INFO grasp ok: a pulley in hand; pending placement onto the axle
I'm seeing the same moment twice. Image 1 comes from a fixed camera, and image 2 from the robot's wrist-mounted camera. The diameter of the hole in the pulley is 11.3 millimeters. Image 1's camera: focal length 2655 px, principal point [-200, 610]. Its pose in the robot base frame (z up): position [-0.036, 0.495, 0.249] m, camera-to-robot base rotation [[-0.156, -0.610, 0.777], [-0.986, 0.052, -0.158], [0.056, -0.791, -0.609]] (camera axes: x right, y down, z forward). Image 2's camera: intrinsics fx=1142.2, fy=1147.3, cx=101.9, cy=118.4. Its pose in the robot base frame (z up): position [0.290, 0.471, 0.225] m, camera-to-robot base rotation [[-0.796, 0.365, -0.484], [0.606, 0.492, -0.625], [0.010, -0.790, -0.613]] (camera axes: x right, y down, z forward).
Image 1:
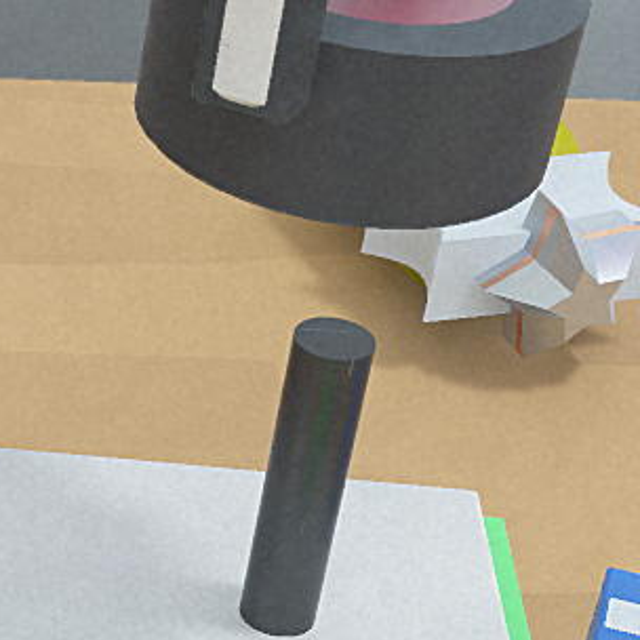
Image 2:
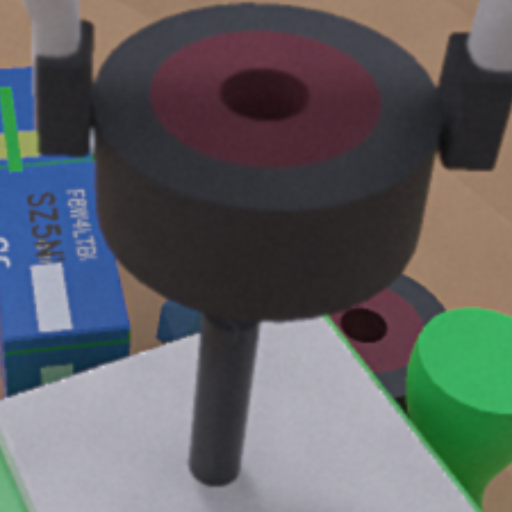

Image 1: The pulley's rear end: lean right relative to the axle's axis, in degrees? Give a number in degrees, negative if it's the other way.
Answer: 1
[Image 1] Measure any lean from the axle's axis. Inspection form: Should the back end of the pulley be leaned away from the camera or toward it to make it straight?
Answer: The back end should be leaned 2° toward the camera.
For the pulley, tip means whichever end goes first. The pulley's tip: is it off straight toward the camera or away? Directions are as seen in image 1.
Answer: Toward, by 2°.
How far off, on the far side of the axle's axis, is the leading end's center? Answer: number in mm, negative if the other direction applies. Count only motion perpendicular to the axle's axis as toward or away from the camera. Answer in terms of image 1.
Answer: 0.1
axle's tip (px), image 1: [334, 338]
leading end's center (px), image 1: [337, 135]
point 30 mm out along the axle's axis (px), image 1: [386, 91]
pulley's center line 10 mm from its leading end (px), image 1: [356, 46]
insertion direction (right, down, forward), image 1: [-0.06, 0.79, 0.61]
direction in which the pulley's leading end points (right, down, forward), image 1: [-0.08, 0.81, 0.59]
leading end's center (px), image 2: [255, 206]
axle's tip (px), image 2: [232, 309]
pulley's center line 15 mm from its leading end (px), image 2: [262, 118]
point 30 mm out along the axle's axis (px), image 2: [250, 155]
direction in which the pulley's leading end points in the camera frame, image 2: [0.02, 0.79, 0.61]
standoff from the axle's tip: 24.2 mm
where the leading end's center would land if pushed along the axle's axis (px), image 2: [240, 328]
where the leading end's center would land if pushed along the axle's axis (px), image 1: [298, 331]
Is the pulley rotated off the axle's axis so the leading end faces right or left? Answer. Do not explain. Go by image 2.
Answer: right
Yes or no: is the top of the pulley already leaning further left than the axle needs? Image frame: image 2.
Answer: yes
